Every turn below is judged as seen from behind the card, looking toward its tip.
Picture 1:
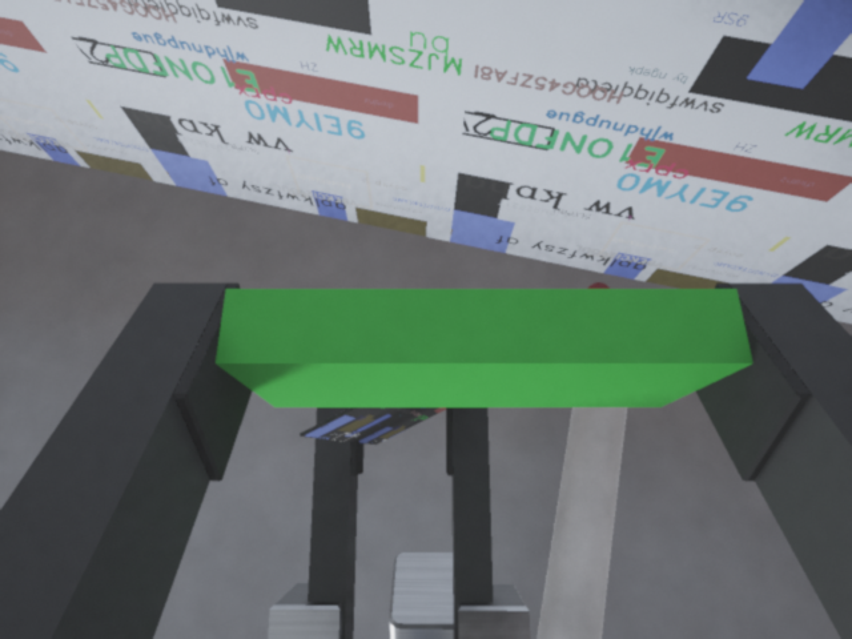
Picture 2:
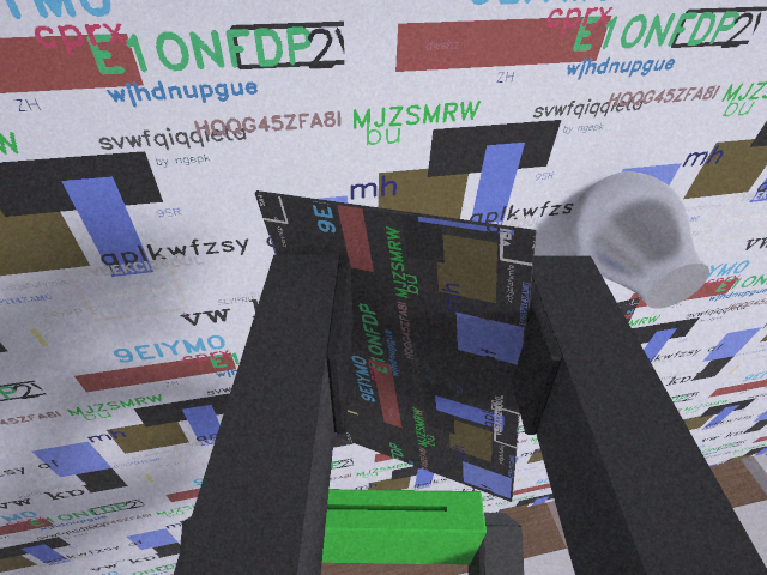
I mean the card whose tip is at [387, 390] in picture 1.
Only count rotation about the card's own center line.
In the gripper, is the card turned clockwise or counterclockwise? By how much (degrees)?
Clockwise, 25 degrees
